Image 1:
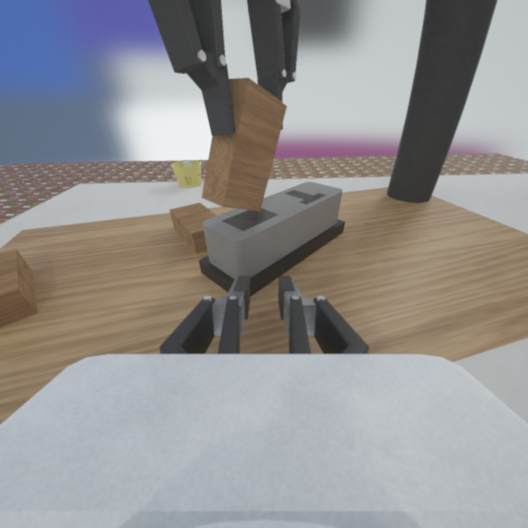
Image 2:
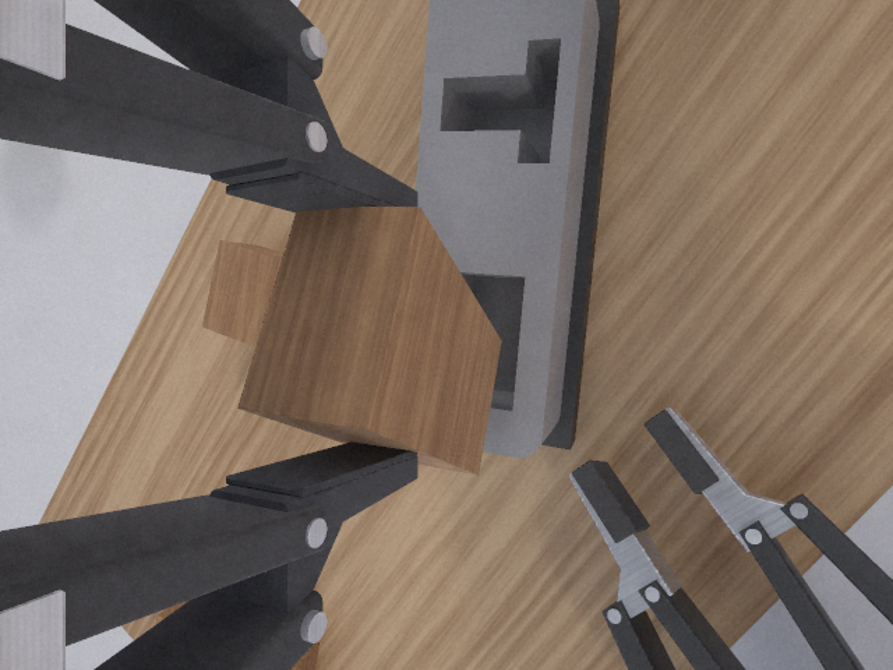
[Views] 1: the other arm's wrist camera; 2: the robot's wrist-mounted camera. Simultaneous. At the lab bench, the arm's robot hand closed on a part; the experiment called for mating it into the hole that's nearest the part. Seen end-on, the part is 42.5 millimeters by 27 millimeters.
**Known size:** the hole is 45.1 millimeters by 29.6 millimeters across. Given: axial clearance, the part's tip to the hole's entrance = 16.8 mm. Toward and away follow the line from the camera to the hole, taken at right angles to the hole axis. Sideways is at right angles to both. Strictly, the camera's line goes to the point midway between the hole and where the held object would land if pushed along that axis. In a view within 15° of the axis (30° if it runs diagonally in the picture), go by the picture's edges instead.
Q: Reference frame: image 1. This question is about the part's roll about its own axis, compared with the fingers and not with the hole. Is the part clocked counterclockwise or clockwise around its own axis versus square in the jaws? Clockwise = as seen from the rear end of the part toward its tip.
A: clockwise
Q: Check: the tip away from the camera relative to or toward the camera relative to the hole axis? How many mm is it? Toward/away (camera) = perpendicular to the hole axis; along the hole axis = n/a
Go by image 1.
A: 10.2 mm toward
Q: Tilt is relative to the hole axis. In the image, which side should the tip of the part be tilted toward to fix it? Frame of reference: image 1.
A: Right
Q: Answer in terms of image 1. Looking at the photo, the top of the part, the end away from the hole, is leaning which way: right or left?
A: right
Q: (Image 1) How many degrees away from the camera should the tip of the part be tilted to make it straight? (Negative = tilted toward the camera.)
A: 14°
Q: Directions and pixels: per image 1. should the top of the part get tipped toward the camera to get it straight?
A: yes
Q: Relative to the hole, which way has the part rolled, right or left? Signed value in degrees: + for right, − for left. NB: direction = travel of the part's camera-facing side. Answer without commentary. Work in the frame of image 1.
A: +1
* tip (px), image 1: [232, 205]
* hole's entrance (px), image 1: [250, 217]
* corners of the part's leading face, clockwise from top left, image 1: [201, 198], [239, 203], [260, 211], [222, 207]
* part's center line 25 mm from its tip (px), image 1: [238, 174]
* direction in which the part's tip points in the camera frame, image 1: [-0.25, 0.91, 0.33]
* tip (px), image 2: [449, 400]
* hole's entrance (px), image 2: [476, 340]
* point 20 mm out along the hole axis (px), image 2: [457, 344]
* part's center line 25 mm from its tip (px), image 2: [424, 380]
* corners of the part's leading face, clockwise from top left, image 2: [423, 333], [501, 341], [478, 475], [396, 460]
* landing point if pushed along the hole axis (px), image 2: [465, 392]
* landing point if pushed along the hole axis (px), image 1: [233, 223]
